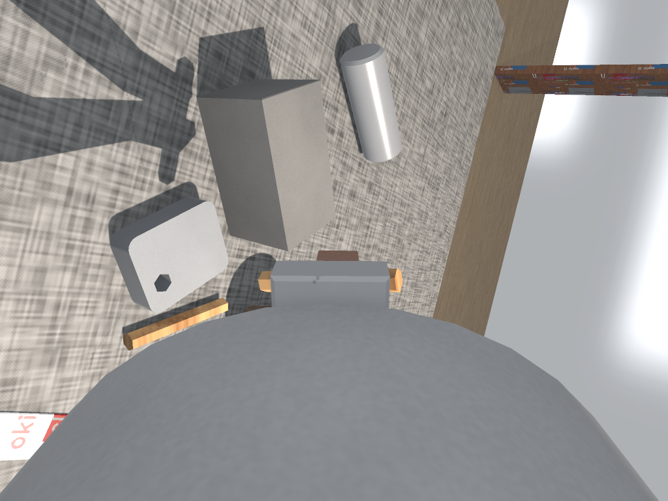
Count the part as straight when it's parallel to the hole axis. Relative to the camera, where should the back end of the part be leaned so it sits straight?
Toward the camera

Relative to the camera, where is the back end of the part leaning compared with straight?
Away from the camera

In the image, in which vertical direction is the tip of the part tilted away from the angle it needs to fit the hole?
Down

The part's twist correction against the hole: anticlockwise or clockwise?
The twist correction is anticlockwise.

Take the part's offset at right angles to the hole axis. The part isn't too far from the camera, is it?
Yes, it is.

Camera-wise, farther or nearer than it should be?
Farther

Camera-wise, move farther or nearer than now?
Nearer

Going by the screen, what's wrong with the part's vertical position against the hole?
It's high

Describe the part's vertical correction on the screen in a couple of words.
Move it down

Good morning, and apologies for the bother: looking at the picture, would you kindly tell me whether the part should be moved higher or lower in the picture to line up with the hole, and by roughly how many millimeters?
Lower, by 14.7 mm
